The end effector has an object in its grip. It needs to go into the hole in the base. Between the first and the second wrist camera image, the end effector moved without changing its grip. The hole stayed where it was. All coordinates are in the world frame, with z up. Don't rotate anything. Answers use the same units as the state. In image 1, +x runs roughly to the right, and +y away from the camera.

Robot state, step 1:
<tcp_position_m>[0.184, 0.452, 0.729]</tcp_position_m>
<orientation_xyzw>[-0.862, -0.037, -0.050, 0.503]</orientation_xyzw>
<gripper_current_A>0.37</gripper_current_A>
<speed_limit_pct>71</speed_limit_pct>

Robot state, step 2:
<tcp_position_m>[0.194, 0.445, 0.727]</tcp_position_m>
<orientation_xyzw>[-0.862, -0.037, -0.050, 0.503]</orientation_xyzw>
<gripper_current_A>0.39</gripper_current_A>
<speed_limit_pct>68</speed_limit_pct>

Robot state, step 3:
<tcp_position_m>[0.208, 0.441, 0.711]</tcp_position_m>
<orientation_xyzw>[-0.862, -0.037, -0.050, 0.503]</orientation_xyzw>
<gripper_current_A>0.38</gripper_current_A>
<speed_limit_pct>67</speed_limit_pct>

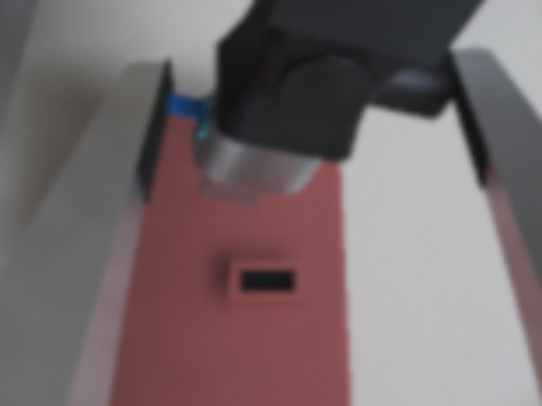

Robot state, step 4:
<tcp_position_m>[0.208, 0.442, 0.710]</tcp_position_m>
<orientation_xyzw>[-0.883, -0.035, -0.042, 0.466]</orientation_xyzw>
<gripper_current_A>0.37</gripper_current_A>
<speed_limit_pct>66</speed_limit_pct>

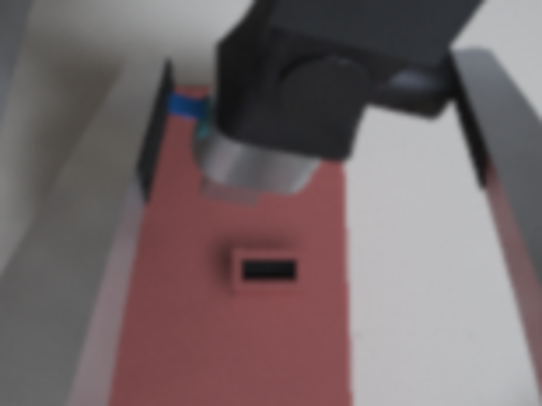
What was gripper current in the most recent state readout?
0.37 A

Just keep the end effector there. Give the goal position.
[0.208, 0.442, 0.710]
